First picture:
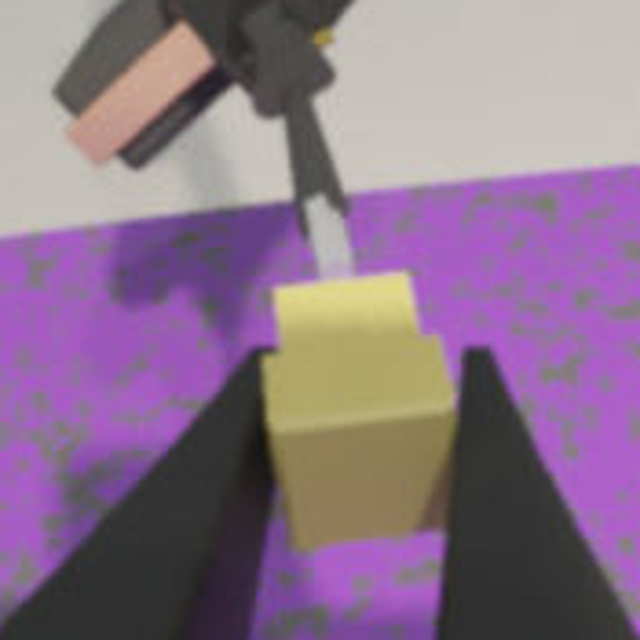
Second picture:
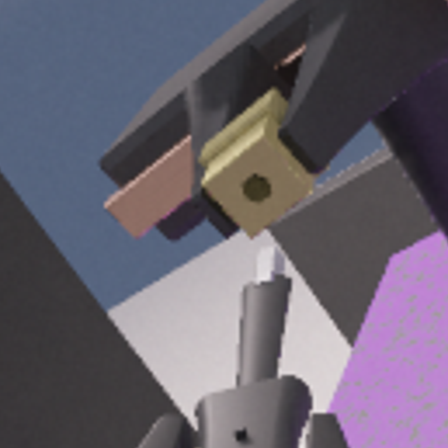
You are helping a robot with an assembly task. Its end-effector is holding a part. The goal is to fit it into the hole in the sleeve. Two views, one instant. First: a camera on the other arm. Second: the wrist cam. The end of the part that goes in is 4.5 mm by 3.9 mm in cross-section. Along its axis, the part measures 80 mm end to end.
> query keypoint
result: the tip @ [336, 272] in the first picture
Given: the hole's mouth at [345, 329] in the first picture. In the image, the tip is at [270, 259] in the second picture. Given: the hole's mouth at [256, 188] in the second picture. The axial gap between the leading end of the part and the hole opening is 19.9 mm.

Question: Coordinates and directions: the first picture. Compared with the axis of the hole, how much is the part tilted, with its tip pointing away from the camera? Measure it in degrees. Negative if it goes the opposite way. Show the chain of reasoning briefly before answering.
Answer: Tip at [336, 272]
50 mm back along its center line: [294, 91]
If it were straight, that would be at [310, 91]
The difference has a component of 1.8 px toward the camera
At about 6.12 px/mm, that's 1.8 / 6.12 = 0.3 mm
Its rear end leans asin(0.3 / 50) = 0° that way
Answer: 0

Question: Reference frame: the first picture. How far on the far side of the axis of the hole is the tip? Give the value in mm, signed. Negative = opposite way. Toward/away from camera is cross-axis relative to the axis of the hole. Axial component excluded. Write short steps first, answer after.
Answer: The first picture: tip at [336, 272], hole at [345, 329]
The second picture: tip at [270, 259], hole at [256, 188]
Let g be the gap along the axis, d the offset away from the first picture's camera, and s the offset to the right in the first picture
s ≈ -0.1 mm
In the first picture it looks 6.7 mm out along the axis: 0.58 g - 0.82 d = 6.7
In the second picture it looks 9.6 mm out along the axis: 0.32 g + 0.57 d + 0.76 s = 9.6
Solving: g = 19.8 mm, d = 5.8 mm
Answer: +5.8

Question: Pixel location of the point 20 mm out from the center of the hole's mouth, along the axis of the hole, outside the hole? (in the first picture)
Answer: [330, 229]

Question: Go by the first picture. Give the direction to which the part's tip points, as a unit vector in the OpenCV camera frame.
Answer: [0.25, 0.61, -0.75]

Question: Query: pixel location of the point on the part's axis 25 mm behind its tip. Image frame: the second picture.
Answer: [263, 321]

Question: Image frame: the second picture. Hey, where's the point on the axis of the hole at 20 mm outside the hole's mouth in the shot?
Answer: [245, 230]

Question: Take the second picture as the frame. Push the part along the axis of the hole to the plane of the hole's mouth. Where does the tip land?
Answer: [279, 215]

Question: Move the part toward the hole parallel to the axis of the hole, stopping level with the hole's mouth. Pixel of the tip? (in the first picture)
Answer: [351, 374]
